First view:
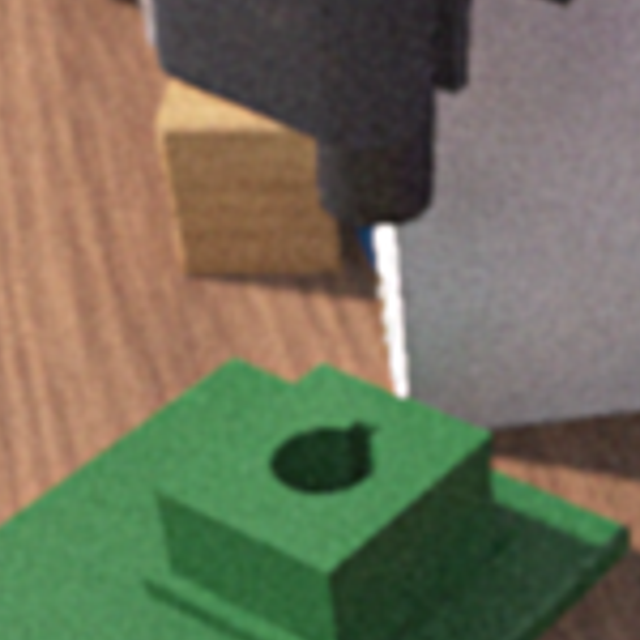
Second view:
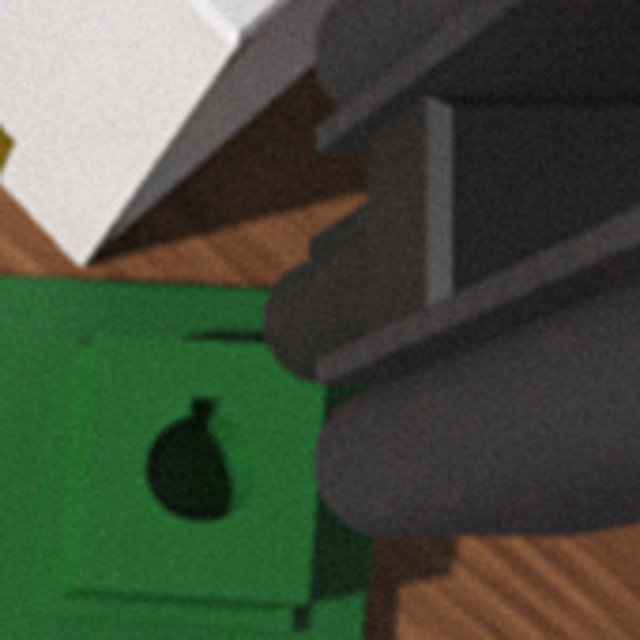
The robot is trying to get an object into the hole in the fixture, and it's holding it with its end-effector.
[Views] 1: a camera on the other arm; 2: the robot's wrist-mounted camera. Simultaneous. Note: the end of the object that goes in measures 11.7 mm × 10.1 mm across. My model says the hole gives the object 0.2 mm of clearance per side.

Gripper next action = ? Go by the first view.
Tilt the object's back end 5° left and 5° away from the camera, pivoting on its tip. Turn it 5° clockwise, as seen from its back end. Move the object 7 mm left and 4 mm toward the camera. Then guide it straight in.
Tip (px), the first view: [375, 194]
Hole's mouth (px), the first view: [324, 460]
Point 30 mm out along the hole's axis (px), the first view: [288, 166]
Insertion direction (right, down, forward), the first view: [0.04, 0.68, 0.73]
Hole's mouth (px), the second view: [201, 468]
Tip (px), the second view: [325, 321]
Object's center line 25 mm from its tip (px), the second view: [509, 225]
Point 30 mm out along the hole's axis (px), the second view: [311, 402]
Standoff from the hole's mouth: 24 mm
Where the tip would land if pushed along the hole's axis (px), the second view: [233, 388]
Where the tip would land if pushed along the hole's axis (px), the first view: [395, 426]

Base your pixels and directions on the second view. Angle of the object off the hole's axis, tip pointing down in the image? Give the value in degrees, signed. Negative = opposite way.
-1
